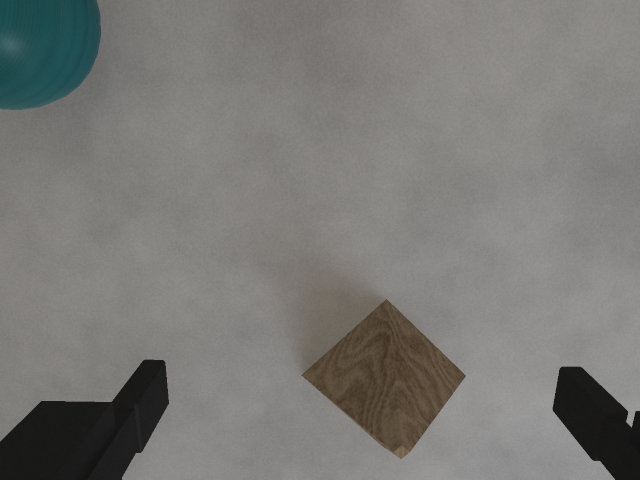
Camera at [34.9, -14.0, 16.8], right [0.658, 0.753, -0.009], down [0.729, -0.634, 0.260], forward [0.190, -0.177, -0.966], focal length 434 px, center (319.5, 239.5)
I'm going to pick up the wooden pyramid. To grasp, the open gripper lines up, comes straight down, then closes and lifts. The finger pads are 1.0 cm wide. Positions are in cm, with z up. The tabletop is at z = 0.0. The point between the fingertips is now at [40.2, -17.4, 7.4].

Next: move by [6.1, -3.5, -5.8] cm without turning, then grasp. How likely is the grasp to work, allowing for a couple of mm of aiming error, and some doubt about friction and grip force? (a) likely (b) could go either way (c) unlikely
c

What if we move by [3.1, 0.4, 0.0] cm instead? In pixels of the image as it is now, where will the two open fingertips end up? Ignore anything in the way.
[264, 452] and [634, 458]

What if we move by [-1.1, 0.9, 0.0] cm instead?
[159, 329] and [560, 335]
